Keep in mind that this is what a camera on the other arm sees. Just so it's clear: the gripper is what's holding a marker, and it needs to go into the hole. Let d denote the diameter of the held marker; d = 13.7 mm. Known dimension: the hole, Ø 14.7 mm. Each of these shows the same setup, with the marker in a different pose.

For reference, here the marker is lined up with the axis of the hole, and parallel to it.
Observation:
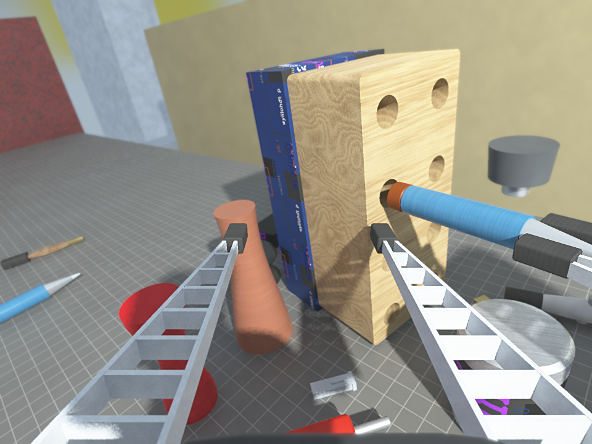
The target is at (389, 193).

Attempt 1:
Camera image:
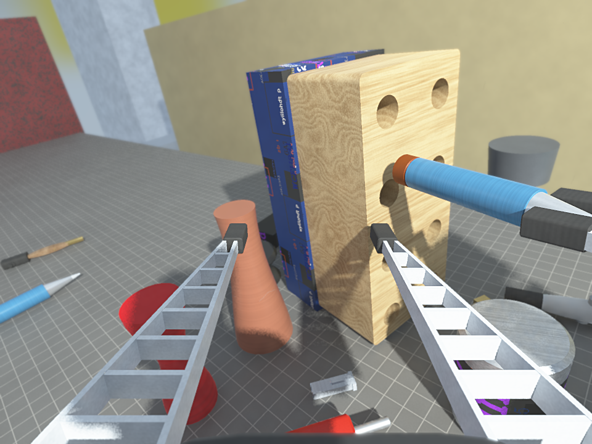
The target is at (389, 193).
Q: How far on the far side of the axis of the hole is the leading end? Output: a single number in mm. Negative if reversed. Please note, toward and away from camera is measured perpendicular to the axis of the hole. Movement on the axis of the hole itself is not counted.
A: -7.3

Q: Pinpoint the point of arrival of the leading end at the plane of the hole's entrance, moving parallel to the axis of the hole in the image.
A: (388, 165)

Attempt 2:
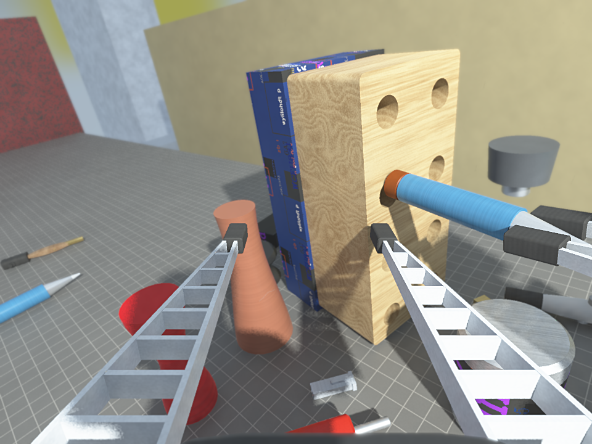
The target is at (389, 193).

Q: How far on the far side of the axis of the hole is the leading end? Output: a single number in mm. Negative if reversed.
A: -1.0

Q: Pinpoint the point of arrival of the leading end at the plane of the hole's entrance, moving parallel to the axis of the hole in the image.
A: (391, 182)

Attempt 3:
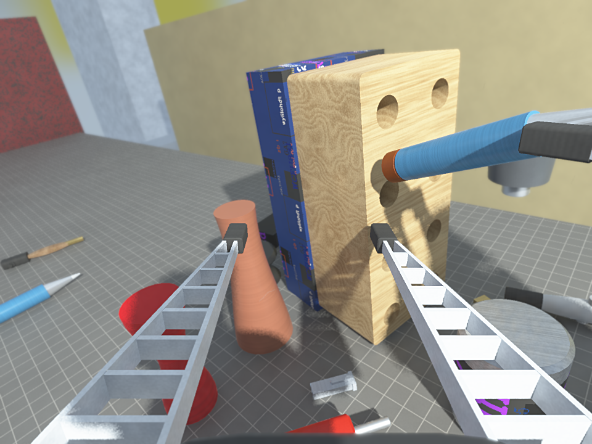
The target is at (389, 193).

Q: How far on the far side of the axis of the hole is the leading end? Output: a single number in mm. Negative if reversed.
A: -16.6

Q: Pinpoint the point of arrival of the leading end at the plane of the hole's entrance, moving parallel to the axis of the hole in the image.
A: (375, 163)

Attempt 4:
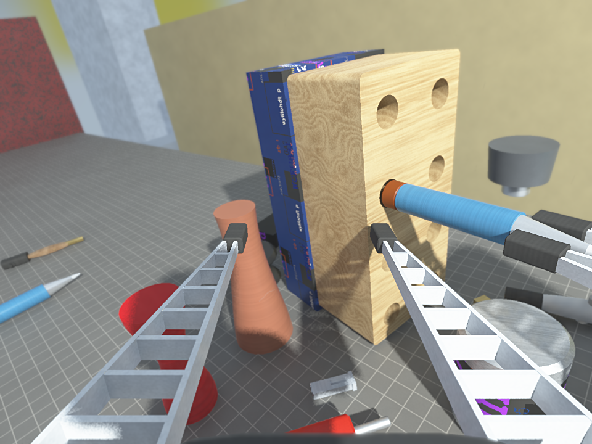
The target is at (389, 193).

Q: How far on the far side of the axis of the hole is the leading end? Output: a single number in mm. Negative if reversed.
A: 0.0

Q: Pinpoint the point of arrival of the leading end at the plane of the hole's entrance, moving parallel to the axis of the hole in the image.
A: (389, 193)

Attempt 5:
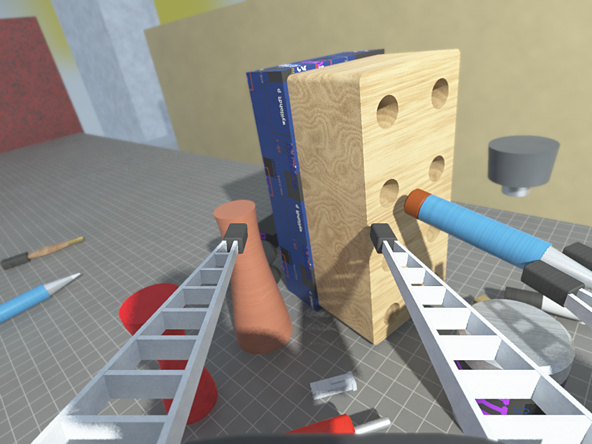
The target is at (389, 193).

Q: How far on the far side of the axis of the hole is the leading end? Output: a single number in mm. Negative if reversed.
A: 7.3

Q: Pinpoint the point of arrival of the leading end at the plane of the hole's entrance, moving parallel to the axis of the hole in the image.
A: (397, 196)

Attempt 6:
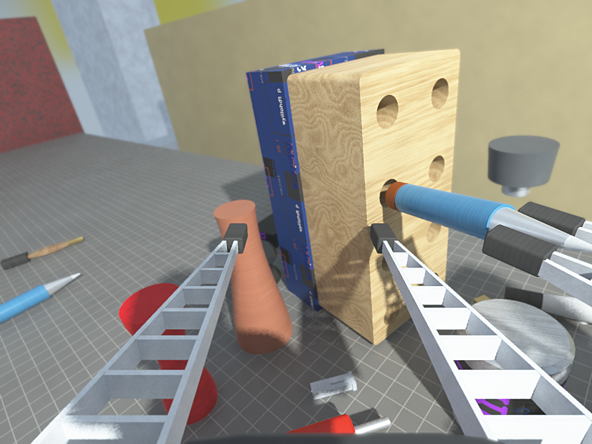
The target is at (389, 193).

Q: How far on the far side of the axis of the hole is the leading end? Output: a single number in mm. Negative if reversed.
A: 0.0

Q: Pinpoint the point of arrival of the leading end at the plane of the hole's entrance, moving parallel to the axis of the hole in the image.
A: (389, 193)

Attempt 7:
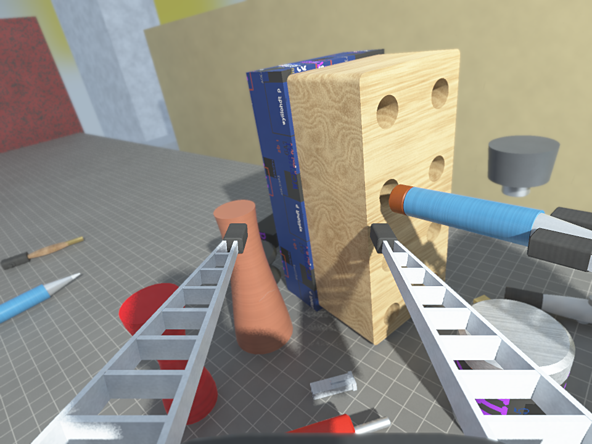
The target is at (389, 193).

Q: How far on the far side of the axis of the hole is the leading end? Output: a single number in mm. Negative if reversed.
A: -2.5

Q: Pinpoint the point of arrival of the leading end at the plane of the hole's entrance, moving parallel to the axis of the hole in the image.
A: (385, 194)
